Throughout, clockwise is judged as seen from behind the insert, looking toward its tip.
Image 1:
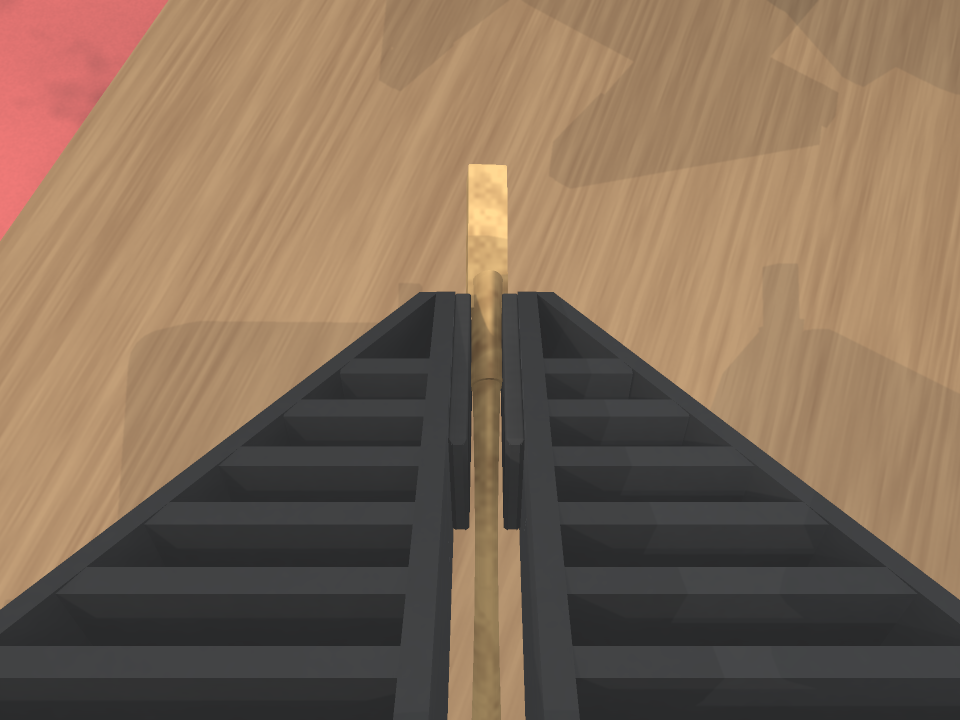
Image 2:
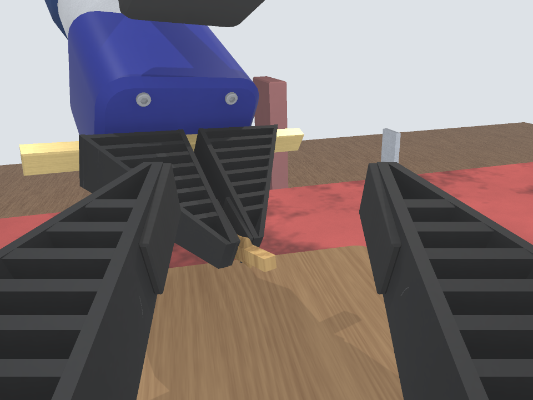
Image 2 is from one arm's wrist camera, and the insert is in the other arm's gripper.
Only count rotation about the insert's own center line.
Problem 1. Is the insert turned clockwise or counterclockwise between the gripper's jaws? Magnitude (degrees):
Clockwise, 4°
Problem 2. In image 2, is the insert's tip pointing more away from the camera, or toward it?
Toward
